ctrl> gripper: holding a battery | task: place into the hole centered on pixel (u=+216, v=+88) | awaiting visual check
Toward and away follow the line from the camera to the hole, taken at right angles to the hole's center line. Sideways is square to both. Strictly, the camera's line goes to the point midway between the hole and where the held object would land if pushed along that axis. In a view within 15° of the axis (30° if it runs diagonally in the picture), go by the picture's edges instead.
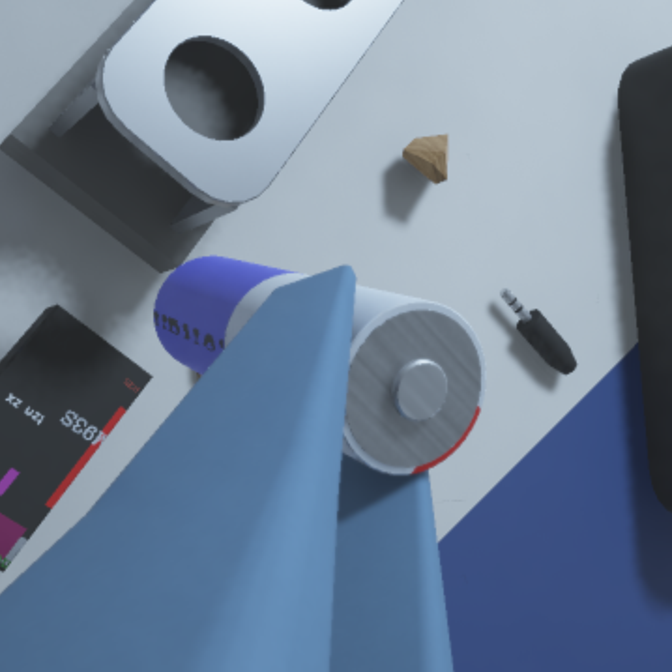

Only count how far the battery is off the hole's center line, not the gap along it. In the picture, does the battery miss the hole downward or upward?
It misses downward in the picture.

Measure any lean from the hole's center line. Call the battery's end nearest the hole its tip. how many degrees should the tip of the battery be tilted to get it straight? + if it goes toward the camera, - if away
+8.7°

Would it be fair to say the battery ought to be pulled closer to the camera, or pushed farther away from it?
pushed

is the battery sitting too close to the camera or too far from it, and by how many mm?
too close to the camera, 31 mm

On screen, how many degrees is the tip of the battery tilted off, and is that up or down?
9.3°, up
